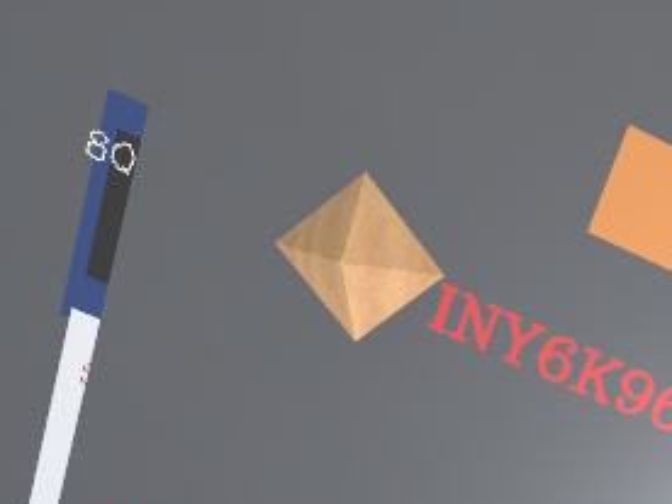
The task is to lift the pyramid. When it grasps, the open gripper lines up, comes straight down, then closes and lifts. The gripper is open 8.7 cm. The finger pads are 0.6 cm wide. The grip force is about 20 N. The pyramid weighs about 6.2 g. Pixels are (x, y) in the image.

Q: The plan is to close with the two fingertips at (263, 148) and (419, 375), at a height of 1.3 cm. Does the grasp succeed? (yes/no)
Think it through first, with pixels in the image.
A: Way in: clear.
The fingers overlap it by 0.4 cm from their tips.
They meet a corner or a slope.
That's too steep for friction to hold.
Answer: no
